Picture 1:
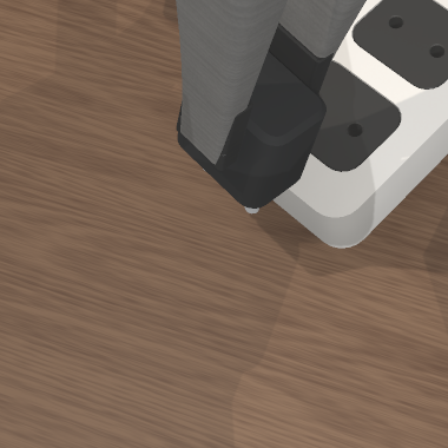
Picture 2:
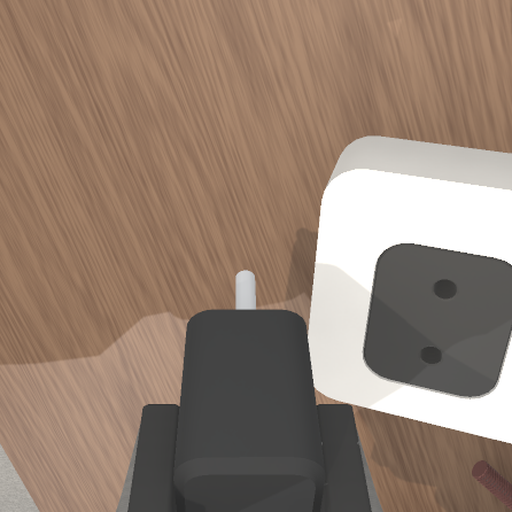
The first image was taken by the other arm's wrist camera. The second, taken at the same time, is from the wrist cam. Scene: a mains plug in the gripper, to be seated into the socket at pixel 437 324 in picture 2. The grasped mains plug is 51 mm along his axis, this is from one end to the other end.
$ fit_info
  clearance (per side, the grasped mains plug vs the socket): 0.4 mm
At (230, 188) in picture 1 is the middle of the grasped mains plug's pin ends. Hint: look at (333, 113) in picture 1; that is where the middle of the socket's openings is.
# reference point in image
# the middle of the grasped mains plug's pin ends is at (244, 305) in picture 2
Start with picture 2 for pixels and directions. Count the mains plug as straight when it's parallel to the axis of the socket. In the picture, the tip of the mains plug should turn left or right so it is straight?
right
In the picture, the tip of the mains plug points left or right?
left
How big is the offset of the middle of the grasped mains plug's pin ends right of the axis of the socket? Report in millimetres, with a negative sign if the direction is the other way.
-44.0
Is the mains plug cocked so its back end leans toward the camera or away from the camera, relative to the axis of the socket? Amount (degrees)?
Away, 8.1°
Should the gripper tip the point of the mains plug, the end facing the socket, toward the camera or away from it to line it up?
Away from it
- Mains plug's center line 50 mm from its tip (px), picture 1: (260, 87)
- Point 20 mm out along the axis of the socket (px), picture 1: (327, 79)
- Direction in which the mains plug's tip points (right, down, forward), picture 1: [-0.31, 0.57, 0.76]
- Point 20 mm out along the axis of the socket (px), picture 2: (436, 382)
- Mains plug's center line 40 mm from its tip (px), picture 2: (247, 465)
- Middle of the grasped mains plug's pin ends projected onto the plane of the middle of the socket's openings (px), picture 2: (256, 283)
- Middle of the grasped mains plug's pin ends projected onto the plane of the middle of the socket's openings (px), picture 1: (235, 202)
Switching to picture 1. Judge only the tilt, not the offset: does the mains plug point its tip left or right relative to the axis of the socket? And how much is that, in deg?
Left, 20.4°
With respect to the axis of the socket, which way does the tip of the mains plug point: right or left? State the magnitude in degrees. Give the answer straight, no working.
Left, 20.4°
